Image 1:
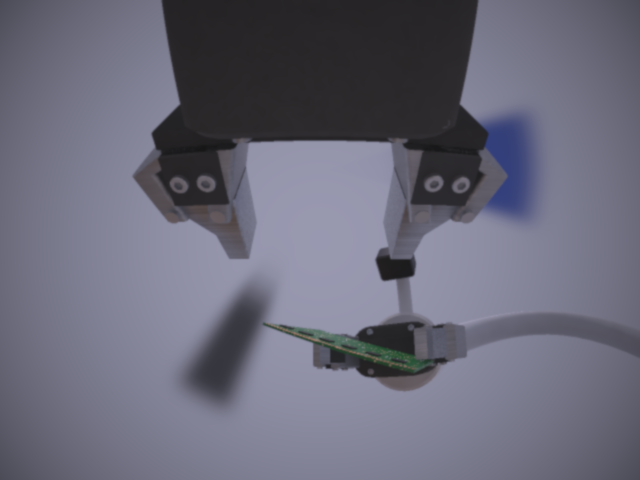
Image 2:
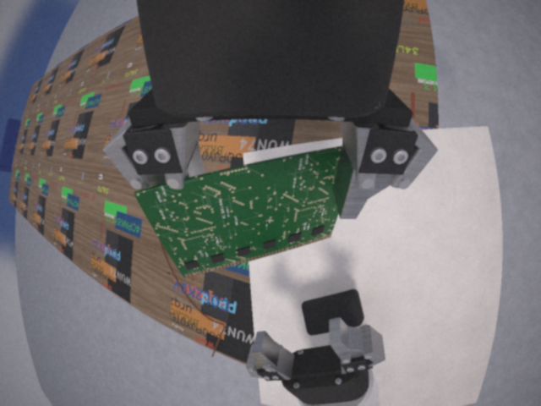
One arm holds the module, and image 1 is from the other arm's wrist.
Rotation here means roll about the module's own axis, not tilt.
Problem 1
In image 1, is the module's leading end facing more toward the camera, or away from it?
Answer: Toward
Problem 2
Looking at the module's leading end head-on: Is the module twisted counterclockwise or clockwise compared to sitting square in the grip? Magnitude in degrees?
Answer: Clockwise, 18 degrees
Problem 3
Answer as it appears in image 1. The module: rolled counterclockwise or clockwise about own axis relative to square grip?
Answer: Clockwise
